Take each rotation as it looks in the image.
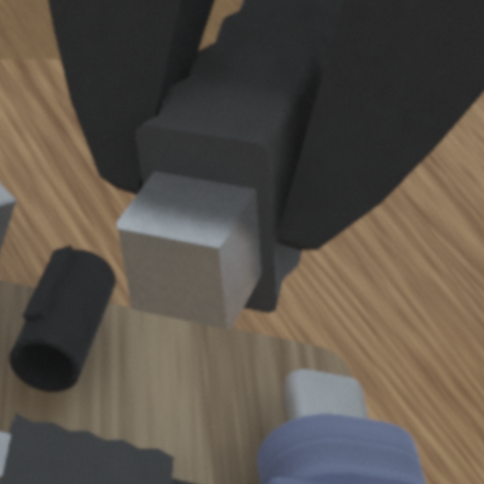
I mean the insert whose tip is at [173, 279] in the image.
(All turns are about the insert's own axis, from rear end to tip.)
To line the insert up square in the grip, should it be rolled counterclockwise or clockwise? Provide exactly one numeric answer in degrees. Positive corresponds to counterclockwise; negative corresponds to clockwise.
-12
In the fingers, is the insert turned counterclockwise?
yes
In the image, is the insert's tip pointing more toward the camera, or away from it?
toward
